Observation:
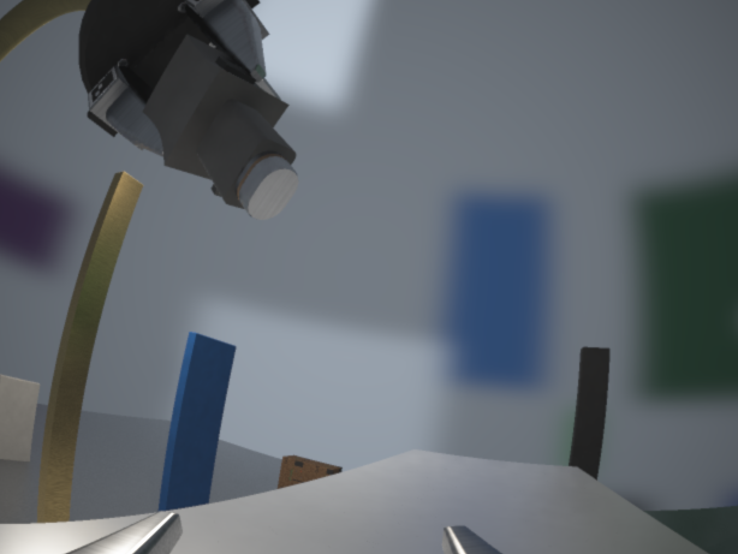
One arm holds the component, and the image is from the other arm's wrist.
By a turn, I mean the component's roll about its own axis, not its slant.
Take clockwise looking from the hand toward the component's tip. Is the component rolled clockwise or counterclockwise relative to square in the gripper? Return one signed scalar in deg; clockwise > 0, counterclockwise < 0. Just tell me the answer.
18.6

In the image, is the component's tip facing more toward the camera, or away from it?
toward
